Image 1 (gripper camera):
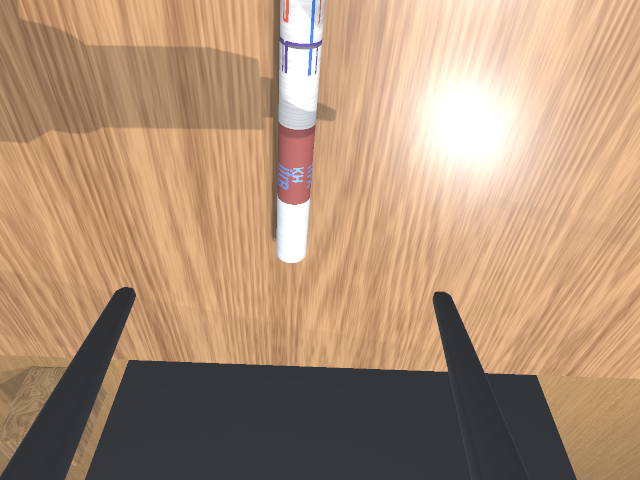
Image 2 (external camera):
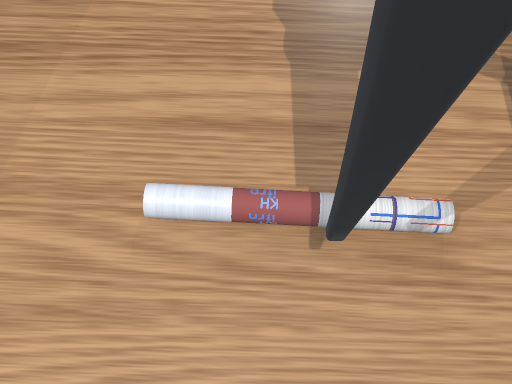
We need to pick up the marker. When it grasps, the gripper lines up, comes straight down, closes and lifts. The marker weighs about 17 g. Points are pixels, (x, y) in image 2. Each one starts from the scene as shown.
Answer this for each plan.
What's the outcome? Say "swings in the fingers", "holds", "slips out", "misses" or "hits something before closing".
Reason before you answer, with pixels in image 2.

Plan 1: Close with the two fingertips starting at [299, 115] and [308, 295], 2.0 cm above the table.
Way in: clear.
Between the pads: nothing. They close 0.4 cm short of it.
Answer: misses

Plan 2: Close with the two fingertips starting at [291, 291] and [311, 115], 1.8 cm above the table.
Way in: clear.
Between the pads: nothing. They close 0.2 cm short of it.
Answer: misses
